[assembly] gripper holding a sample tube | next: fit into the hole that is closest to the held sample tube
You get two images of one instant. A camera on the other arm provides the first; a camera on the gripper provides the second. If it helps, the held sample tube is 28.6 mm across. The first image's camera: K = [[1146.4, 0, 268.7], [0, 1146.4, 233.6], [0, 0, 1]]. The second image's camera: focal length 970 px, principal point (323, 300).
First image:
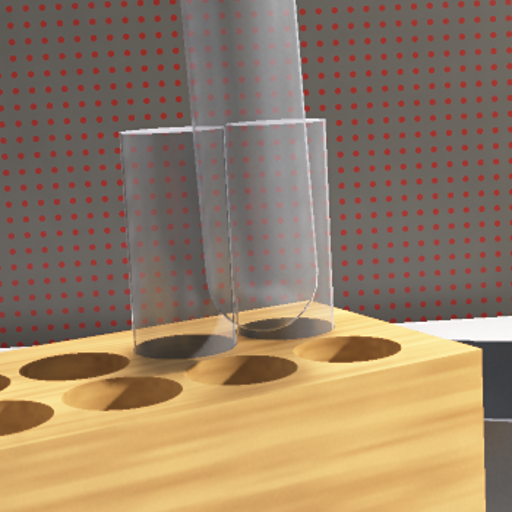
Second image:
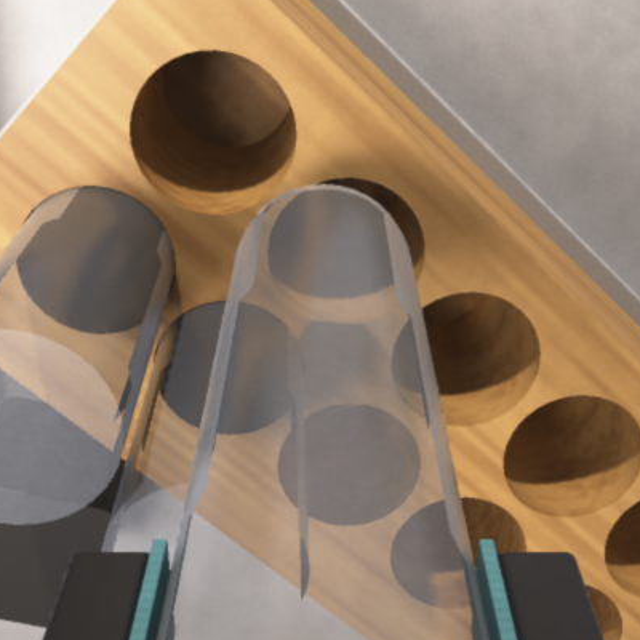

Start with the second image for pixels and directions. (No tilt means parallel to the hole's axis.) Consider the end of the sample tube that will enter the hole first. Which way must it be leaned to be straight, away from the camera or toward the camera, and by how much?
Away from the camera, 2.5°
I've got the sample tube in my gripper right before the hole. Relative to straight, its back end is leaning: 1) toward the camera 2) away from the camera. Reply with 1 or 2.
2
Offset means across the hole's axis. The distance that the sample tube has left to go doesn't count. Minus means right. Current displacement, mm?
3.8 mm
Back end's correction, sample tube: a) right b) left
a
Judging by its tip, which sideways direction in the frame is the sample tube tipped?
Right
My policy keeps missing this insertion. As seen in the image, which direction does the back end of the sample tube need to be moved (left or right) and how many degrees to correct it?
Right, 2.3 degrees
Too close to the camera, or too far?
Too close.
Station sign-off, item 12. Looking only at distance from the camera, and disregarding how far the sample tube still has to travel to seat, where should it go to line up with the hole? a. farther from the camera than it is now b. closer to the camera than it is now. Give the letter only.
a
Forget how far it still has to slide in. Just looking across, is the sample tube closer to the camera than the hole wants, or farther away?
closer
